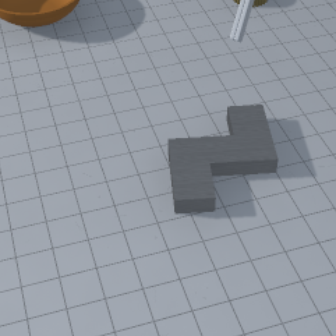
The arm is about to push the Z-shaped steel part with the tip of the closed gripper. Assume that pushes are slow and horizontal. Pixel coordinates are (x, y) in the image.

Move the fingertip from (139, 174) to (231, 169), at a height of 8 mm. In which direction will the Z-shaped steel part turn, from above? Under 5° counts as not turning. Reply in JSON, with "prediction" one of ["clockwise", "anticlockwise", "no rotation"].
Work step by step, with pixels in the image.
In the image, it goes mostly right.
The center of mass is at (221, 155).
The push's line passes below the center of mass.
Pushing right, below the center of mass, turns it counterclockwise.
Answer: {"prediction": "anticlockwise"}
